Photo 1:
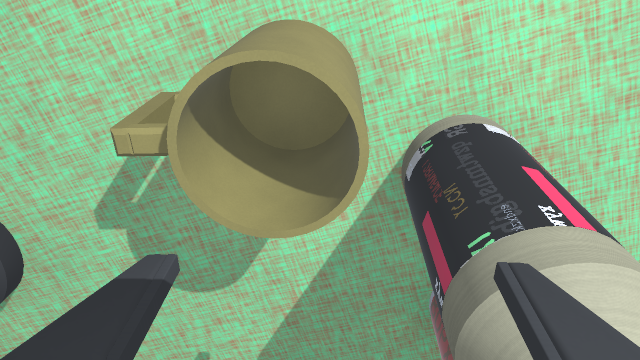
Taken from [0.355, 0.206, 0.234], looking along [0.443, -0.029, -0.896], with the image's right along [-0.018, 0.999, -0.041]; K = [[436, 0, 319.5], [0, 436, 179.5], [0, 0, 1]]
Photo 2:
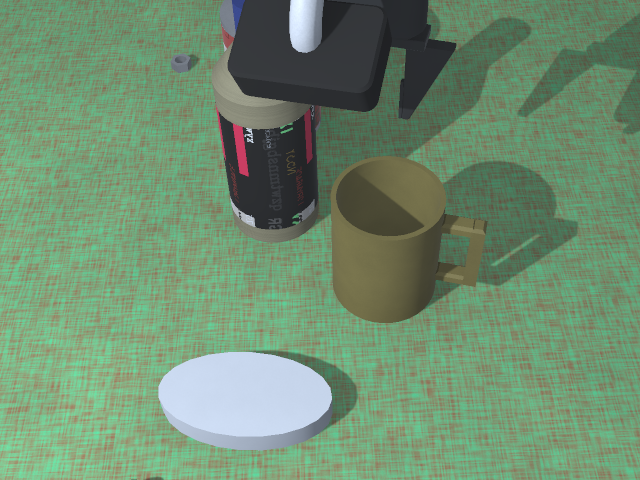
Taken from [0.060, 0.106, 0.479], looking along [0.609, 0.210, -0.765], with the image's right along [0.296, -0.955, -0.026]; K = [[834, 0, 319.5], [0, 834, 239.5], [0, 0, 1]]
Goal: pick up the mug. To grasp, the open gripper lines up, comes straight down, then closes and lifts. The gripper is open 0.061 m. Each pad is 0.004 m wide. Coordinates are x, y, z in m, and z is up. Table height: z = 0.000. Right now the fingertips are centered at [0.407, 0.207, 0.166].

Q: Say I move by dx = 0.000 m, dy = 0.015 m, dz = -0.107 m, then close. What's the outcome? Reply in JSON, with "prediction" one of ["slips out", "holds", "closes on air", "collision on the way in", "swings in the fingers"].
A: {"prediction": "holds"}

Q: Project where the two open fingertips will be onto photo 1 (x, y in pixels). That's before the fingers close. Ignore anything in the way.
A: [299, 106] and [447, 107]

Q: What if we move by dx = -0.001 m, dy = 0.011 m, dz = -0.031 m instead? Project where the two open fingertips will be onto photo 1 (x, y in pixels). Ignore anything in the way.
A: [261, 186] and [500, 190]

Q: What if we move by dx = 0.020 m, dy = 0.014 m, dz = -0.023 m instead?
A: [268, 272] and [502, 278]

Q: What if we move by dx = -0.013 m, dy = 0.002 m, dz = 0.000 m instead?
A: [183, 204] and [522, 211]

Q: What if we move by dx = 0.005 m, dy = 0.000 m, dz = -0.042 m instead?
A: [229, 188] and [443, 191]
